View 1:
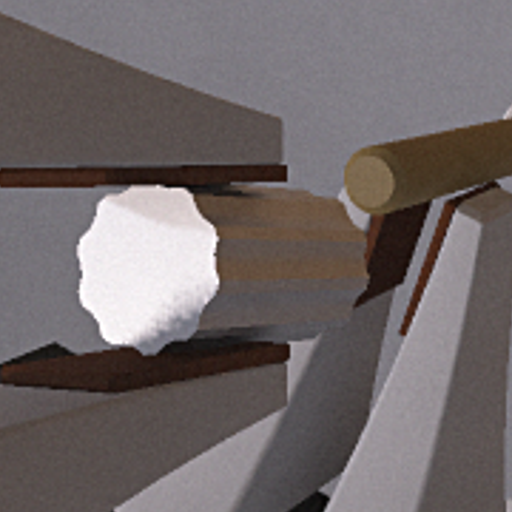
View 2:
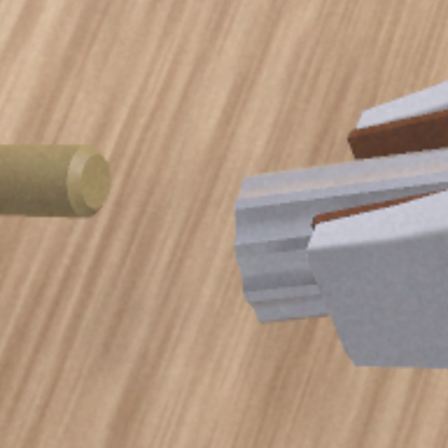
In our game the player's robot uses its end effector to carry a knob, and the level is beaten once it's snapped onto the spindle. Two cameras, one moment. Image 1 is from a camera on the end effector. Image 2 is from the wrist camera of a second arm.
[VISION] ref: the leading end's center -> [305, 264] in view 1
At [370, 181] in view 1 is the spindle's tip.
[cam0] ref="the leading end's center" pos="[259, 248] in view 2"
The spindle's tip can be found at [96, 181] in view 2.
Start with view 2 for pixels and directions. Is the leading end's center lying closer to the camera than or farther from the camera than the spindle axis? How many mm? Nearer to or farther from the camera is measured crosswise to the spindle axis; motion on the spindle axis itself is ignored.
2.7 mm closer

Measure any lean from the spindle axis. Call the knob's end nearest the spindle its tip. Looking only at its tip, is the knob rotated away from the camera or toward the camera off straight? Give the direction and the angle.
Toward the camera, 7°

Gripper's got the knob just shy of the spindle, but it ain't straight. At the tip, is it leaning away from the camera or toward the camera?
Toward
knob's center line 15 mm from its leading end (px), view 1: [208, 265]
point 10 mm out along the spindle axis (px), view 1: [325, 193]
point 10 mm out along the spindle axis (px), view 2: [174, 182]
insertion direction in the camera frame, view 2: [-0.94, 0.01, 0.34]
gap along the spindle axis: 21.7 mm
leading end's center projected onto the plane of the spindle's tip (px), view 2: [79, 241]
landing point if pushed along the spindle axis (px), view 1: [405, 231]

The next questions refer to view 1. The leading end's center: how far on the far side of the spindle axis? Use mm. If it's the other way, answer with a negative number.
-2.6

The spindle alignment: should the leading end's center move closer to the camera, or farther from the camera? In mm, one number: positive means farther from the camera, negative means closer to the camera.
2.6
